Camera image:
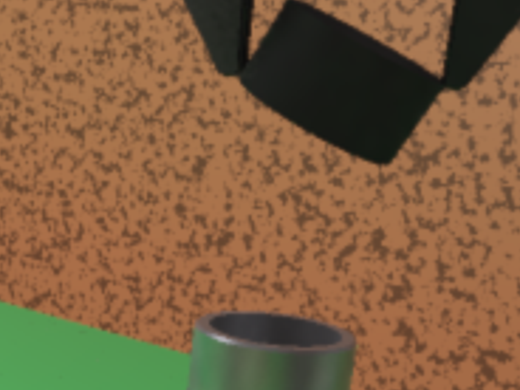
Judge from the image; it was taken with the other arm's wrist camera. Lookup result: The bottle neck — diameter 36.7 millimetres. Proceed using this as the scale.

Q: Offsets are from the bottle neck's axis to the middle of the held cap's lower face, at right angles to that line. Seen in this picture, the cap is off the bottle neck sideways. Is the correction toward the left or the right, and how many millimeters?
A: Toward the left, 2.2 mm
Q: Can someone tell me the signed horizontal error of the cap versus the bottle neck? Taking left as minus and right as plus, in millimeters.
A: +2.2 mm
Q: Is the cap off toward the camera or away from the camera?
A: away from the camera
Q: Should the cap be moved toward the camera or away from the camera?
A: toward the camera
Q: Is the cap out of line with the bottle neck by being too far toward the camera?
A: No
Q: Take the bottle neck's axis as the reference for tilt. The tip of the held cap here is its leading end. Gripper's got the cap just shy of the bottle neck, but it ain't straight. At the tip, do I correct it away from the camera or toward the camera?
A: Toward
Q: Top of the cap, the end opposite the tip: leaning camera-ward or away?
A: Camera-ward
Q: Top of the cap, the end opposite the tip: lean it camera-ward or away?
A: Away
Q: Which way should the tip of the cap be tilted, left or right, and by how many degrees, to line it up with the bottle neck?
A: Right, 25 degrees
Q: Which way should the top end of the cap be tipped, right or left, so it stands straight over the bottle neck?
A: It should be tipped left.
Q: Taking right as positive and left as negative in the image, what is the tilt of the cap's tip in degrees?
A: -25°
